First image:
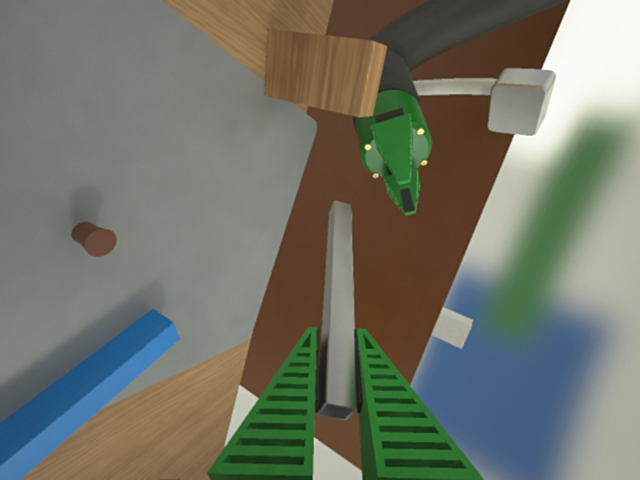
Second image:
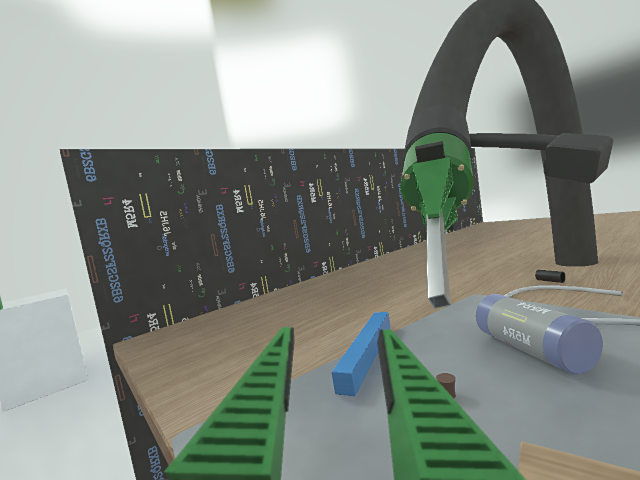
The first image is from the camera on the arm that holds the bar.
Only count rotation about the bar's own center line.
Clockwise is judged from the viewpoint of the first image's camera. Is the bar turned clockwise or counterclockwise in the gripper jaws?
clockwise
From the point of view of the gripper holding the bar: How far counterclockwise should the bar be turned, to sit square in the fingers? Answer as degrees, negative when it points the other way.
15
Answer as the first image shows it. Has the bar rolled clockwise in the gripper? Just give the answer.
yes
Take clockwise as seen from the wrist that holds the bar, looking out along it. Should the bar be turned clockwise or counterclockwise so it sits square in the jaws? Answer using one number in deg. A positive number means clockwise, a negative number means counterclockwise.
-15
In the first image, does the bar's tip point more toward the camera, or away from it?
away
